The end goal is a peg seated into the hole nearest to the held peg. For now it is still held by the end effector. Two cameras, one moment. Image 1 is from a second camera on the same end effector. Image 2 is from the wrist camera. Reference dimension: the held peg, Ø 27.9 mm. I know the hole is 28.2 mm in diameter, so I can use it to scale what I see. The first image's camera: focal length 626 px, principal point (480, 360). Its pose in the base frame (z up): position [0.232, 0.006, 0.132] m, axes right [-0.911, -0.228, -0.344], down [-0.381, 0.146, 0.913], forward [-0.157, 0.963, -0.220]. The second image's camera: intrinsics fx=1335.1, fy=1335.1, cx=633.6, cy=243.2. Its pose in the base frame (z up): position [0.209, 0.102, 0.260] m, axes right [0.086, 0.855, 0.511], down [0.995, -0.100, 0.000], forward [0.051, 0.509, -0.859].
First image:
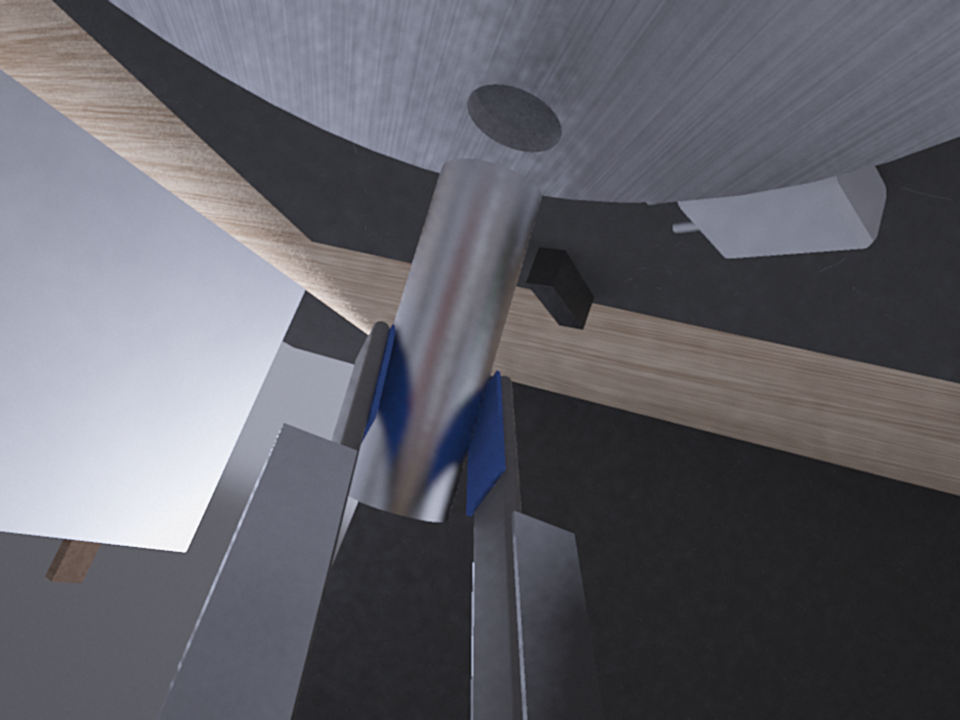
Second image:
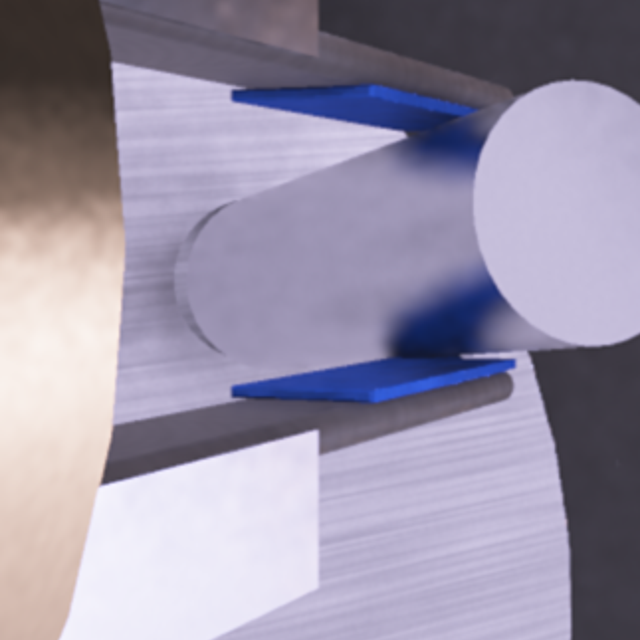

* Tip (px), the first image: (491, 184)
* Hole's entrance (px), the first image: (514, 120)
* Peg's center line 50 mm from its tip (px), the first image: (438, 362)
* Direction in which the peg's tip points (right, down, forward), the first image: [0.28, -0.96, 0.10]
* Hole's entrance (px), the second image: (258, 279)
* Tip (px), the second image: (275, 281)
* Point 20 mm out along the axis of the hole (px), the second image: (292, 282)
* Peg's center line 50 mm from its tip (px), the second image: (422, 249)
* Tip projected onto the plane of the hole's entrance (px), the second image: (238, 278)
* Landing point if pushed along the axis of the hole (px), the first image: (519, 115)

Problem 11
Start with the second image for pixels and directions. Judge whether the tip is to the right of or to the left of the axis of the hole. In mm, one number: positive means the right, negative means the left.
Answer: -3.4

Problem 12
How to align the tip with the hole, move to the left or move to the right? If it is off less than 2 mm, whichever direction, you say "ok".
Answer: Right

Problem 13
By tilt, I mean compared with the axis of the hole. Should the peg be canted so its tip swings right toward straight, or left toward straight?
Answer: Right

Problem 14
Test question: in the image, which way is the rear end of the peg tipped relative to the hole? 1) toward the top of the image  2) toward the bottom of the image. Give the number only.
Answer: 1

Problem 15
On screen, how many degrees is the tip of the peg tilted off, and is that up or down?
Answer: 6.0°, down

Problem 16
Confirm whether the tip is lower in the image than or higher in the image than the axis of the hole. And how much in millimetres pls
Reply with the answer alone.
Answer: Higher, 0.2 mm

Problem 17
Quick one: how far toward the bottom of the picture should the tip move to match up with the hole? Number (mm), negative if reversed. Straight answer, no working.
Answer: 0.2

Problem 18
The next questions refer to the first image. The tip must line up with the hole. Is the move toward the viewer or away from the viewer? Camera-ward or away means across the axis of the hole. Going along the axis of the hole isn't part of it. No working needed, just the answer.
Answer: Away
